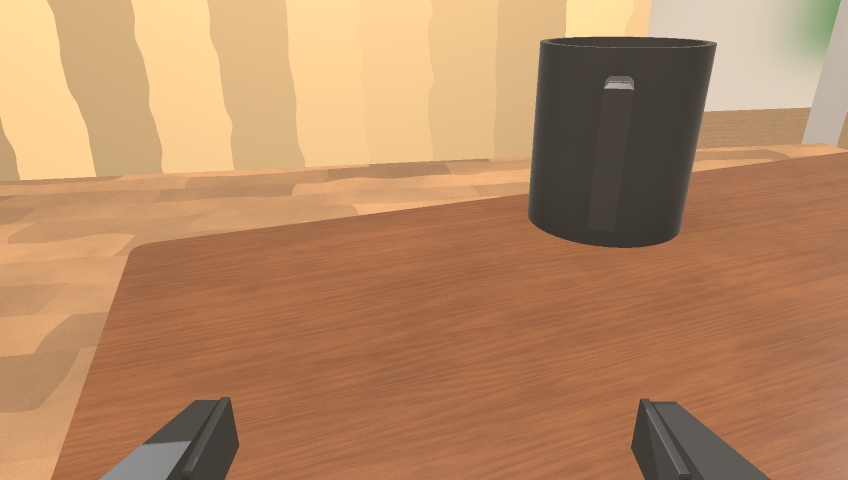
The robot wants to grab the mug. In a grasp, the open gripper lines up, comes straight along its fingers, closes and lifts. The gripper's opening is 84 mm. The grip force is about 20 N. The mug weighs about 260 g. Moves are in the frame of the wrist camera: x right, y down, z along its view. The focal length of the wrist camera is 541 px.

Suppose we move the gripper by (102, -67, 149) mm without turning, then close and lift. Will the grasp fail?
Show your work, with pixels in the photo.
Open fingertips: (552, 182) and (725, 181)
Their height above the table: 37 mm
Way in: clear.
The fingers overlap it by 23 mm from their tips.
Width at the pads: 11 mm
Once gripped, the pads press on it head-on.
Weight: about 260 g
Center of mass: (610, 151)
The pads can hold that.
Answer: No
